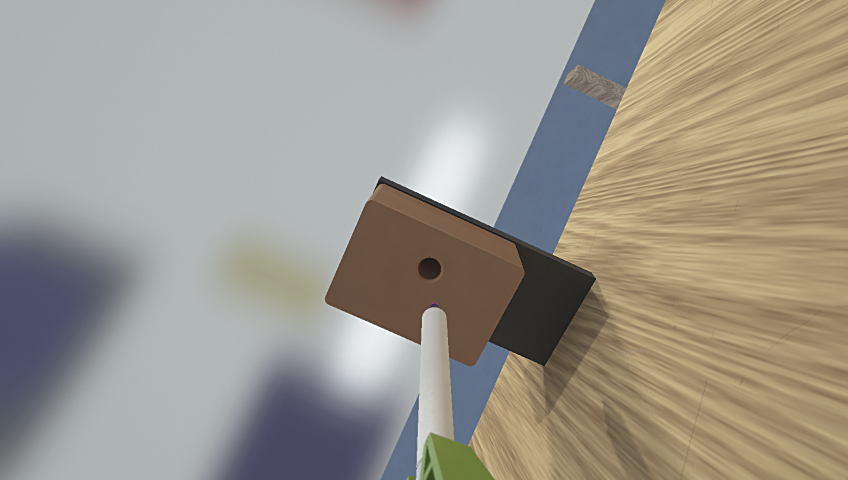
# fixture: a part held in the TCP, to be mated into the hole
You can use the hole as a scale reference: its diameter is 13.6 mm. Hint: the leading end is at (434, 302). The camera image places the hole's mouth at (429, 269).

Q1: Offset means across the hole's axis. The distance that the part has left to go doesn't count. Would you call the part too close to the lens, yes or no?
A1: No
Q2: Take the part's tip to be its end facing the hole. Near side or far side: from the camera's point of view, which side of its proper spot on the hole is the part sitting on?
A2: Far side
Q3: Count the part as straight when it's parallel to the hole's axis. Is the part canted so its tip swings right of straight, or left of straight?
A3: Left
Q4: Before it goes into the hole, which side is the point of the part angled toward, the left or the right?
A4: It's angled toward the left.
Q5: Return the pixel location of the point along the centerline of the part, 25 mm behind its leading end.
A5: (434, 325)
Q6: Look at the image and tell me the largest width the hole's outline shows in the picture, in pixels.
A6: 23
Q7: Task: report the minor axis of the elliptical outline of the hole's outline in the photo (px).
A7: 22
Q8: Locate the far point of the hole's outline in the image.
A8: (428, 280)
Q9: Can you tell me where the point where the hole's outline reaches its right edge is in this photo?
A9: (441, 270)
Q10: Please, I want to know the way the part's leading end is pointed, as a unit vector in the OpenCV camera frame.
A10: [0.01, -0.30, 0.95]
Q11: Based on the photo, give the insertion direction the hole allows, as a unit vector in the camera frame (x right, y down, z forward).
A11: [0.06, -0.28, 0.96]
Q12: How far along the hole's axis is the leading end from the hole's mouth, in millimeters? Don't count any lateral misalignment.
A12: 43.6 mm
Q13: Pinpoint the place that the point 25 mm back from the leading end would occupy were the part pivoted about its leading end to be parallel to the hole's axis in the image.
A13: (432, 324)
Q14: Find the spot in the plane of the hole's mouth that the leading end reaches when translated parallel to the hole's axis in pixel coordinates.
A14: (437, 273)
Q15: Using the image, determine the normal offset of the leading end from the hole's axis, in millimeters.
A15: 5.0
